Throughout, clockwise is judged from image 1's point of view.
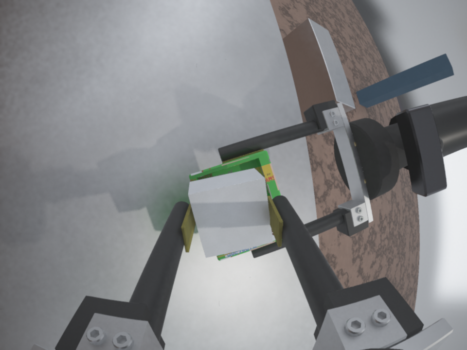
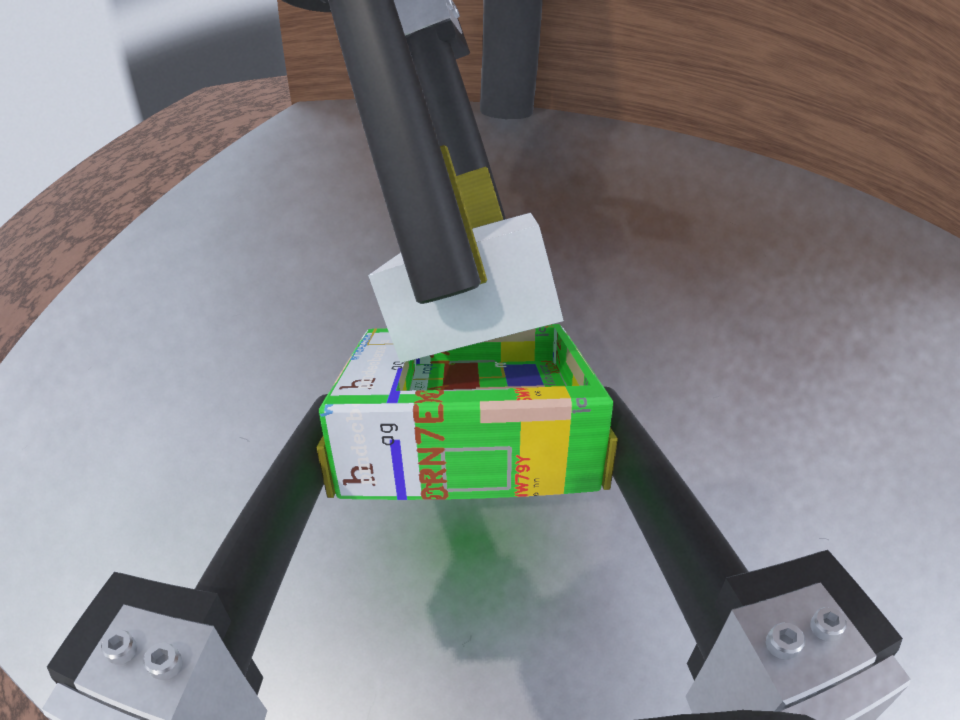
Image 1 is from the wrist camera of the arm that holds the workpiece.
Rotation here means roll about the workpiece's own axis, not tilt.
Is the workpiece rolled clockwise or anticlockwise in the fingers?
Anticlockwise
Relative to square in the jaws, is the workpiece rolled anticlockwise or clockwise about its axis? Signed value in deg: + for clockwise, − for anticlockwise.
-7
